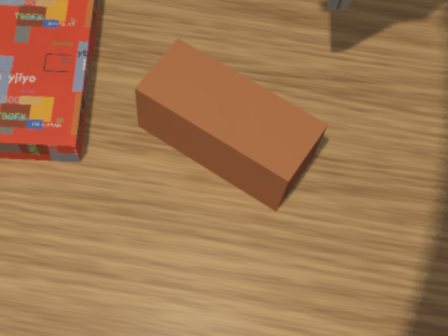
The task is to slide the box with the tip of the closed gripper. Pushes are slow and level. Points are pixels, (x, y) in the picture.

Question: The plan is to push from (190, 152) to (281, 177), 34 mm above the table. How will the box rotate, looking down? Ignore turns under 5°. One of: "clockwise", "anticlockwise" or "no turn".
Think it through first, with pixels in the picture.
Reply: In the picture, it goes mostly right.
The center of mass is at (227, 125). Projected to the push's height, it's at (228, 119).
The push's line passes below the center of mass.
Pushing right, below the center of mass, turns it counterclockwise.
Answer: anticlockwise
